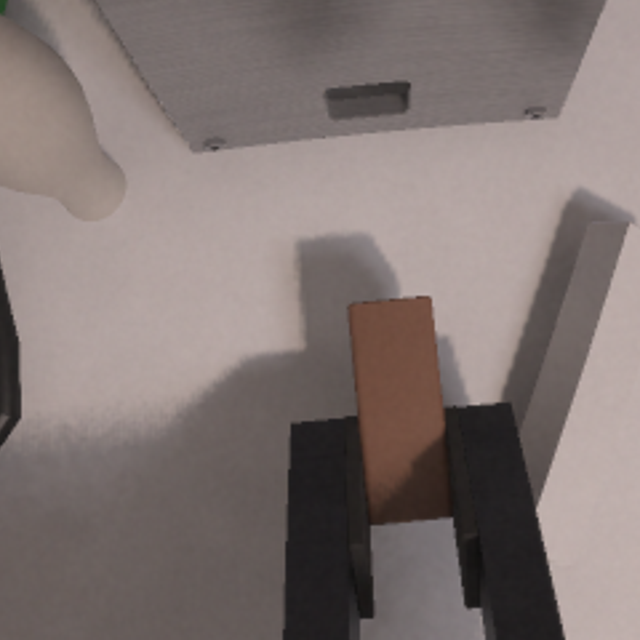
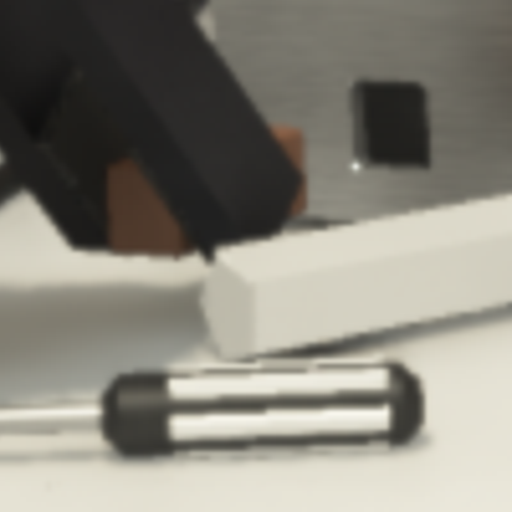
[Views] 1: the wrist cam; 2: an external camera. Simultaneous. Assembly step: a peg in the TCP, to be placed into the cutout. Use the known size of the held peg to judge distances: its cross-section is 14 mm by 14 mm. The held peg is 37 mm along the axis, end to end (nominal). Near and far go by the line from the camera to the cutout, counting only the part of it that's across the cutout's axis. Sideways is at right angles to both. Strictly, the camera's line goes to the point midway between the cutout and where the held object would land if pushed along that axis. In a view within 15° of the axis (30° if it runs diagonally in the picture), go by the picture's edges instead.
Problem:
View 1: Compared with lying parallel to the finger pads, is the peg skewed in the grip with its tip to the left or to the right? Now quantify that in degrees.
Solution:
0°
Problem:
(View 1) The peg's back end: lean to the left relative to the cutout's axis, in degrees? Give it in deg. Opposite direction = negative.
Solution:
0
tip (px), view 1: [389, 306]
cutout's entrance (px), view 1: [368, 101]
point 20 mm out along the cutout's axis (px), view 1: [378, 206]
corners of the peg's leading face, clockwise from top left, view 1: [349, 303], [429, 295], [427, 309], [353, 316]
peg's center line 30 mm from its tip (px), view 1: [407, 481]
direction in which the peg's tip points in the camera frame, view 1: [-0.10, -0.99, 0.06]
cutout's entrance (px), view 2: [389, 126]
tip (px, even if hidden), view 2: [270, 167]
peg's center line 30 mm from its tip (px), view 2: [167, 204]
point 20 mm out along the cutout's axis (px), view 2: [327, 148]
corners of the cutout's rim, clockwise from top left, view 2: [348, 79], [425, 84], [430, 173], [354, 168]
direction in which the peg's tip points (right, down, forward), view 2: [0.59, -0.03, 0.81]
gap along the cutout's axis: 37.9 mm
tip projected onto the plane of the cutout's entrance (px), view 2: [391, 125]
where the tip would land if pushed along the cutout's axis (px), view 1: [369, 101]
